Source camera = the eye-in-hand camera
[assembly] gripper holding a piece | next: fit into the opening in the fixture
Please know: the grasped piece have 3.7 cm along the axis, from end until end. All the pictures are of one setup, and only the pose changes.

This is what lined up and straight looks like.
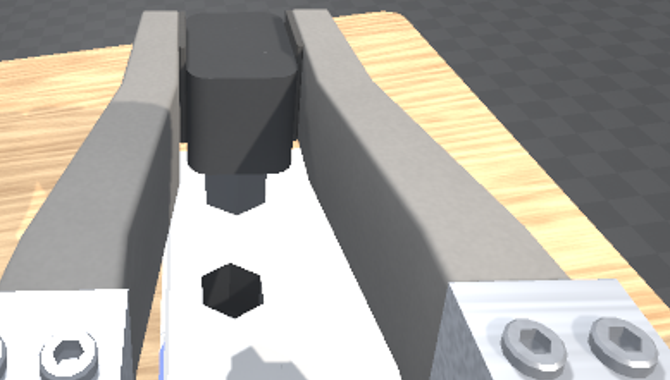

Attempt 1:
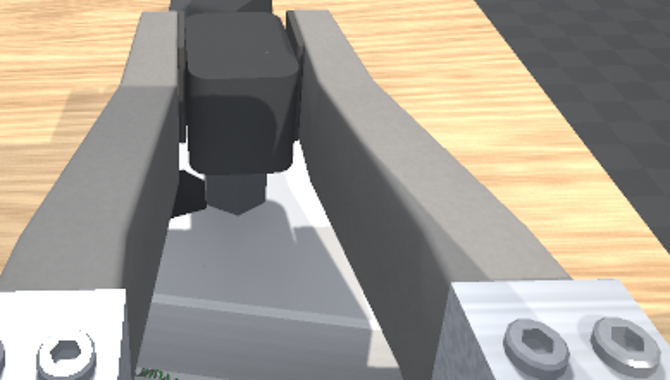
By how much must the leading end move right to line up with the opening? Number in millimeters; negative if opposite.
-12.4

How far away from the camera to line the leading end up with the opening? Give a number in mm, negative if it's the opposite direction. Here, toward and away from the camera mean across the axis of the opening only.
+2.4
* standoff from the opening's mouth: 2.0 mm

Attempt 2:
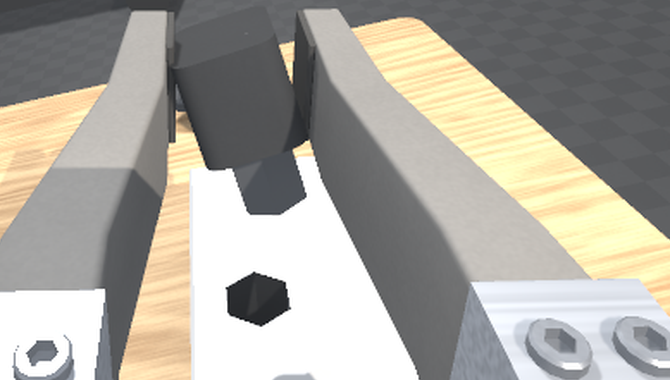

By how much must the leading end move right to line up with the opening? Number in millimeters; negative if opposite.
-5.8

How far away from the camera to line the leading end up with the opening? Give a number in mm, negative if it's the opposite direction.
+3.8
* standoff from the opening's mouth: 29.8 mm

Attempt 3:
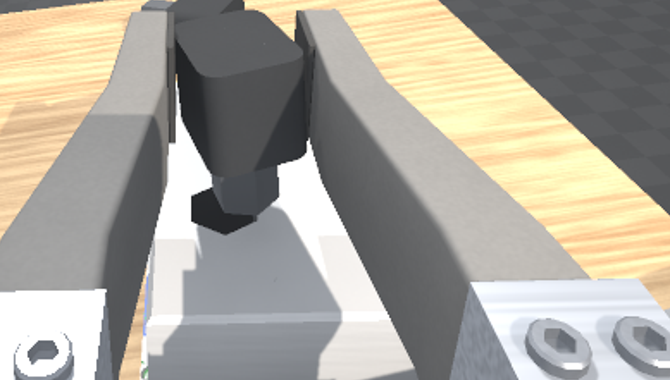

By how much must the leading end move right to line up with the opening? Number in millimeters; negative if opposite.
-4.8

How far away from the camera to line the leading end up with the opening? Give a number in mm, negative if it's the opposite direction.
+0.6
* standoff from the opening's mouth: 4.1 mm

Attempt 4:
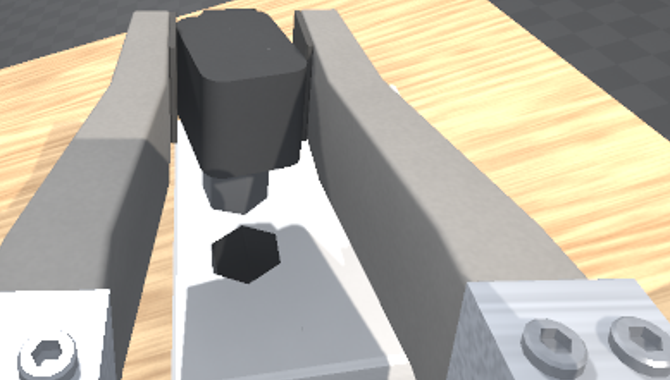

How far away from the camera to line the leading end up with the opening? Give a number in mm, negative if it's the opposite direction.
-8.4
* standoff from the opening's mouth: 8.7 mm

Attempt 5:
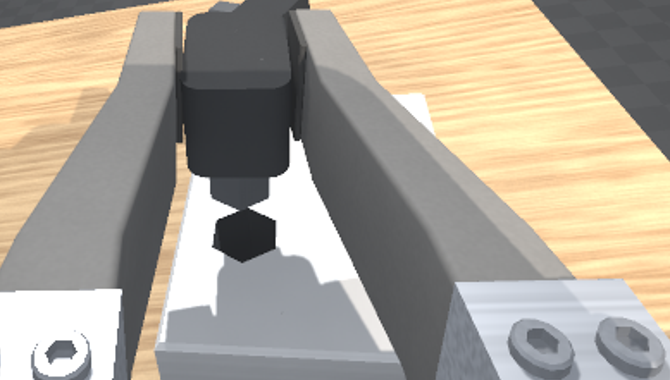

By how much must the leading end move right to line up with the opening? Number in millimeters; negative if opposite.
-0.2

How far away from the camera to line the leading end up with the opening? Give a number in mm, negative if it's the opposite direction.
-1.6
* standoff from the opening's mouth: 12.3 mm

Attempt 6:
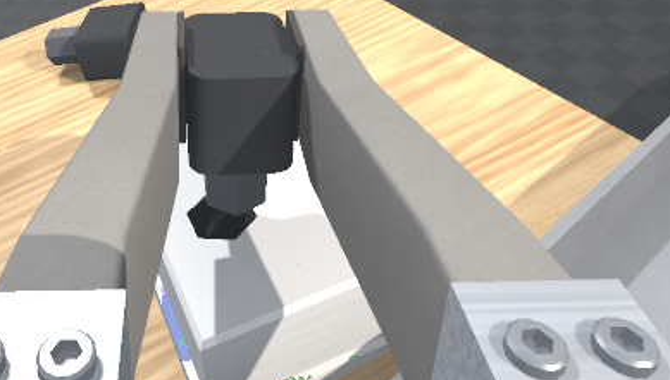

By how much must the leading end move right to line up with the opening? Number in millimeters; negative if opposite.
-3.4

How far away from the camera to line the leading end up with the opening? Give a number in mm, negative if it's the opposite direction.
+2.3
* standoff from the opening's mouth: 7.7 mm
